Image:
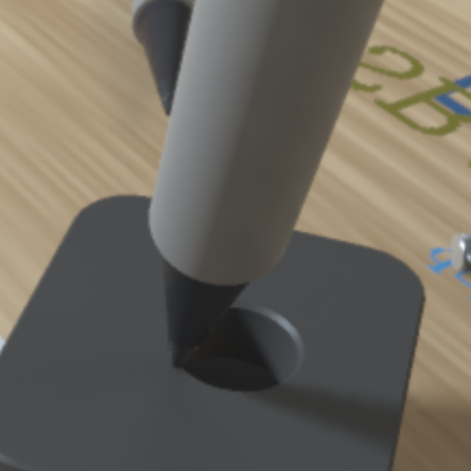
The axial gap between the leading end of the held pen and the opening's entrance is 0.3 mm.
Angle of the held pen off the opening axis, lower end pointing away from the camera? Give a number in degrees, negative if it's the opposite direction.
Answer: +22
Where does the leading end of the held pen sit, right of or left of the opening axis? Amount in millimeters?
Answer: 5.1 mm left
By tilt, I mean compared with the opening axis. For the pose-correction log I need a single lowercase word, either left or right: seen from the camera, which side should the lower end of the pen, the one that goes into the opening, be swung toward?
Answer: right
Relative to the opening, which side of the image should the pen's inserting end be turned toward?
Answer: Right
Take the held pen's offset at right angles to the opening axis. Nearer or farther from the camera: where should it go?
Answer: farther
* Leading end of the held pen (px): (176, 363)
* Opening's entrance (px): (235, 344)
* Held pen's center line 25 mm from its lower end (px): (218, 226)
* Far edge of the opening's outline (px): (240, 304)
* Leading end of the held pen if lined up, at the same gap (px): (235, 341)
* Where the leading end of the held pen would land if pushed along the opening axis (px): (176, 365)
